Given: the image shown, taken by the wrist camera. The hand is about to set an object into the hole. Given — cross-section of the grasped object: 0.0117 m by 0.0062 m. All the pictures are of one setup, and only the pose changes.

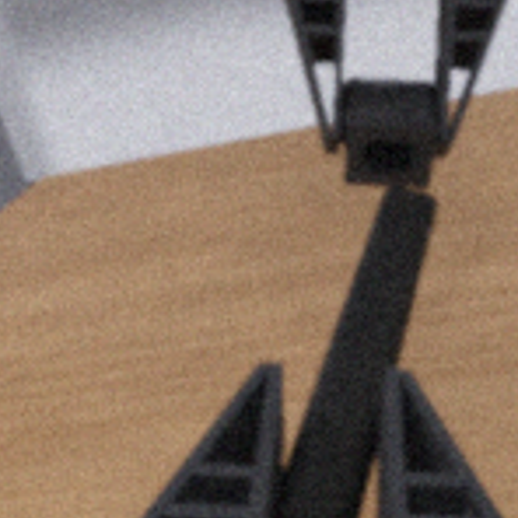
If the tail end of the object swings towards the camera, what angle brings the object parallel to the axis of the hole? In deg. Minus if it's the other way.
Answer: -2
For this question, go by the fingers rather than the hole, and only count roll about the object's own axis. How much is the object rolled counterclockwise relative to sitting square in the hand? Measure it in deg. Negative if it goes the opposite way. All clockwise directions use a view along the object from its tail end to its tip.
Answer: -6
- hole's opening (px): (389, 157)
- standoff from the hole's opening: 22 mm

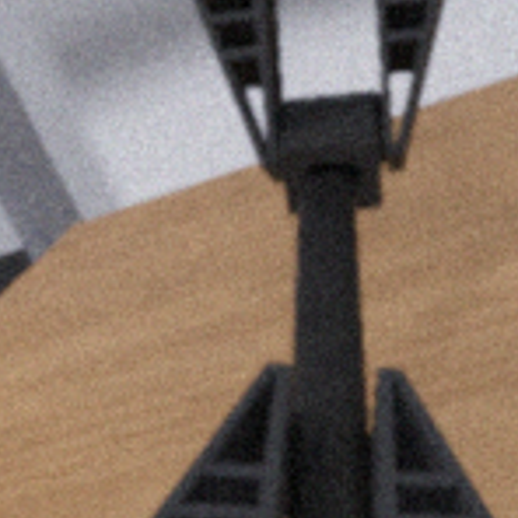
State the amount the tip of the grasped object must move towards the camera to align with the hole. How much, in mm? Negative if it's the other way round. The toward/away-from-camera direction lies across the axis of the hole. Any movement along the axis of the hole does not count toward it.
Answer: +1
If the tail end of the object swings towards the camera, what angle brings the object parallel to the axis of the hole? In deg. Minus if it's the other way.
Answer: +1
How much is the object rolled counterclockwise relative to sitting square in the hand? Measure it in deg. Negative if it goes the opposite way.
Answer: +14
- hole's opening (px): (331, 180)
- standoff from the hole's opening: 0 mm

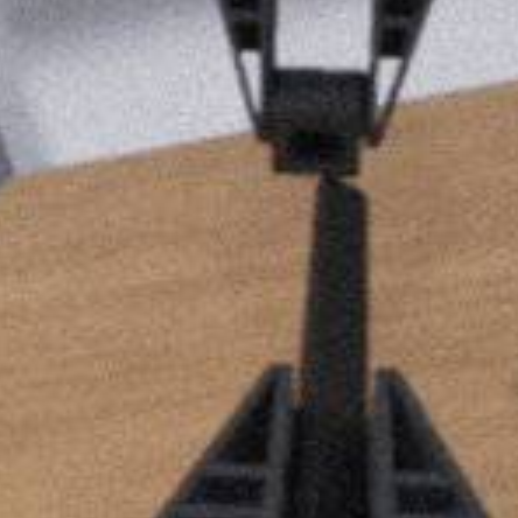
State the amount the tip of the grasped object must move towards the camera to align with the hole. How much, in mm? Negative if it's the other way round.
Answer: +2
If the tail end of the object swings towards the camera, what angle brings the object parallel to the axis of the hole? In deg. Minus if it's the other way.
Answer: 0
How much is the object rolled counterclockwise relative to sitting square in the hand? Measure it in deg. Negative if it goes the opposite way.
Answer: -29
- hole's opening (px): (315, 146)
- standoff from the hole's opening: 18 mm

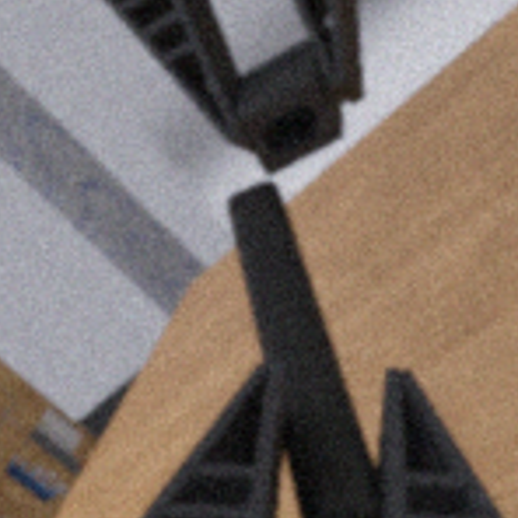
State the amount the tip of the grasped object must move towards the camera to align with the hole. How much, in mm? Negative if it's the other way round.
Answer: +8
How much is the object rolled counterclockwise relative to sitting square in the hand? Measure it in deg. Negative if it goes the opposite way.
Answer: +21
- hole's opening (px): (290, 130)
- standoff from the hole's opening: 18 mm

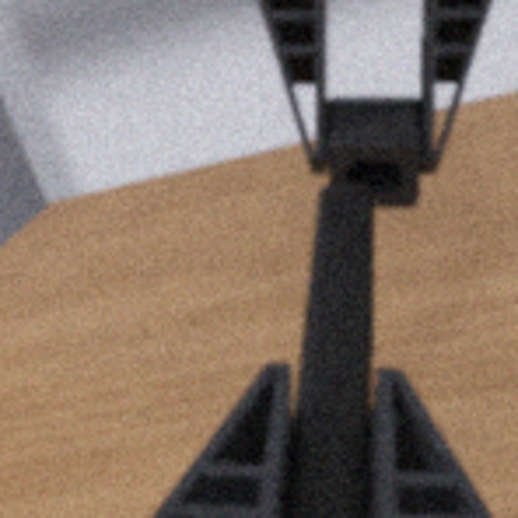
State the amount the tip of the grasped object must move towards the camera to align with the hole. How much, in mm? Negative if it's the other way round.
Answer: -2
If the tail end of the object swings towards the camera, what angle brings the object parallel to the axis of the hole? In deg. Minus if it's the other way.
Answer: 0
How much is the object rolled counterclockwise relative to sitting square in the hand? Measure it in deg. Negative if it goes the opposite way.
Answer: 0
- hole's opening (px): (374, 177)
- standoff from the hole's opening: 12 mm

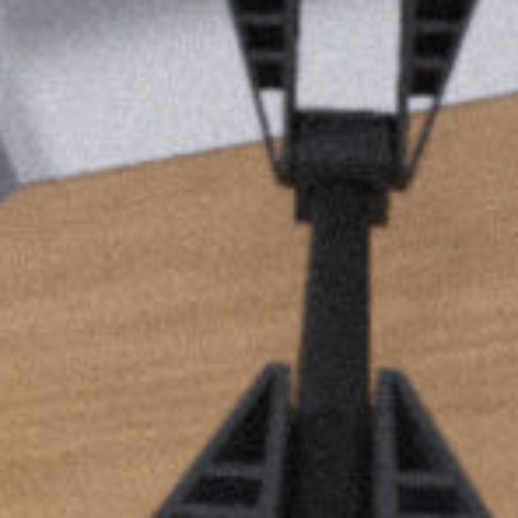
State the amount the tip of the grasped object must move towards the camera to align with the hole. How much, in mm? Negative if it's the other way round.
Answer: 0
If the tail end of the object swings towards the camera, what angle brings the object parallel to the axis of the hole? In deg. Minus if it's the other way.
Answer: 0
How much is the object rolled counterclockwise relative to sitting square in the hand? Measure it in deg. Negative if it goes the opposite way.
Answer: 0
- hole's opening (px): (342, 195)
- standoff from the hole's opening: 0 mm

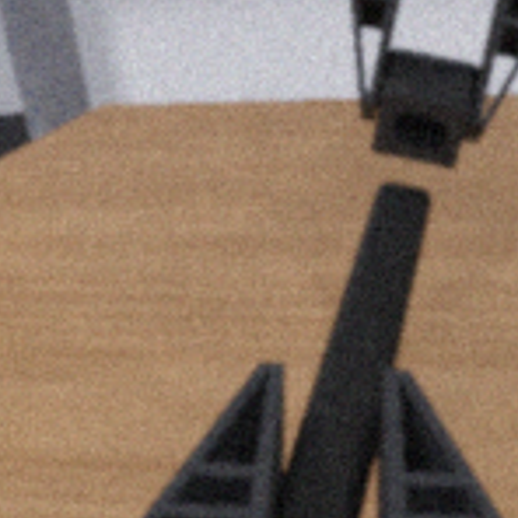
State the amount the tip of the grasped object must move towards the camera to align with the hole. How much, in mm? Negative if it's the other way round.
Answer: +3
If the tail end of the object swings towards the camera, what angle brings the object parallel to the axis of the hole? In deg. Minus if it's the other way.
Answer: -1
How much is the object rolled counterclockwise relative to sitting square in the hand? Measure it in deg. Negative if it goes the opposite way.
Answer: -5
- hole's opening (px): (419, 131)
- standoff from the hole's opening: 26 mm
